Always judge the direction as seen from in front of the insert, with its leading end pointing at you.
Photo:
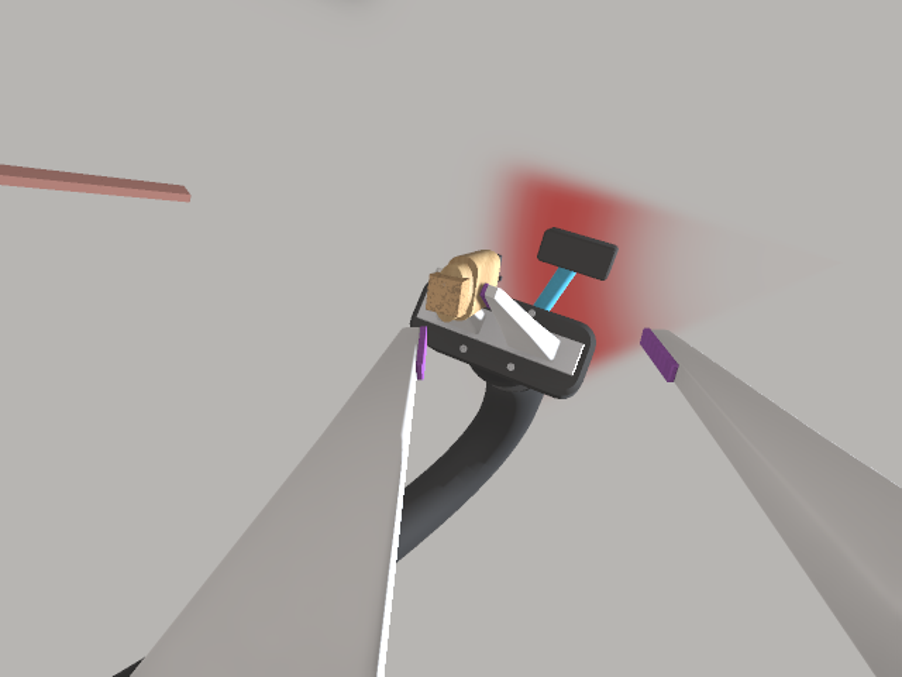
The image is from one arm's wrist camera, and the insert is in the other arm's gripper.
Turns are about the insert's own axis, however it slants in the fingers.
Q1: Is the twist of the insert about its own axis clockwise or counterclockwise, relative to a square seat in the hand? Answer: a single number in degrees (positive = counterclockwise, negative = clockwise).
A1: 6
